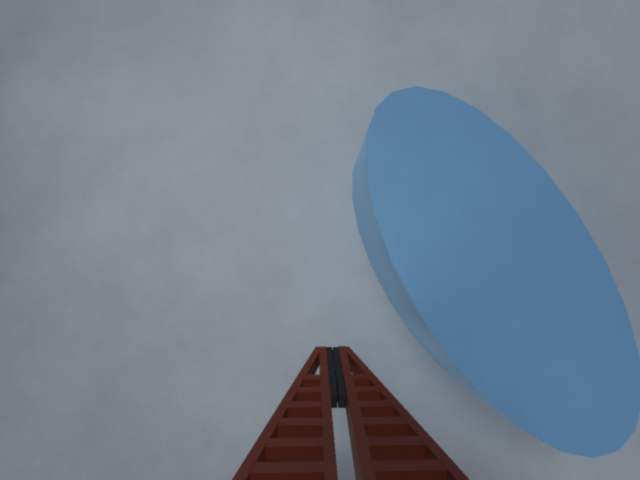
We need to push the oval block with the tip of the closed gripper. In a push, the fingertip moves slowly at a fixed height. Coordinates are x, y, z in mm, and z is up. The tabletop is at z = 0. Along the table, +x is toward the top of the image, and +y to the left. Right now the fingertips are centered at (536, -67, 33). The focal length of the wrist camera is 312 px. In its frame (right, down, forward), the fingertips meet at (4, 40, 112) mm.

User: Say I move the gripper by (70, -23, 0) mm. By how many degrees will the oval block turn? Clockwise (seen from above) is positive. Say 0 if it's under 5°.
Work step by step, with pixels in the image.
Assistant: The push goes from (332, 352) to (391, 164).
In the image, it goes mostly up.
The center of mass is at (470, 262). Projected to the push's height, it's at (486, 261).
The push's line passes left of the center of mass.
Pushing up, left of the center of mass, turns it clockwise.
Answer: 17

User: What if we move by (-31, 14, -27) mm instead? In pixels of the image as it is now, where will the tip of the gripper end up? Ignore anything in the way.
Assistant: (296, 409)

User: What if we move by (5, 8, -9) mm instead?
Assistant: (310, 333)

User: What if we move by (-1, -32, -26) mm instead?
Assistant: (400, 339)

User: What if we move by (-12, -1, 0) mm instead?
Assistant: (334, 387)

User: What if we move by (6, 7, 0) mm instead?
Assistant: (311, 335)

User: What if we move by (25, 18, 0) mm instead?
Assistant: (284, 283)

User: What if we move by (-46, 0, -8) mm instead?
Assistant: (331, 474)
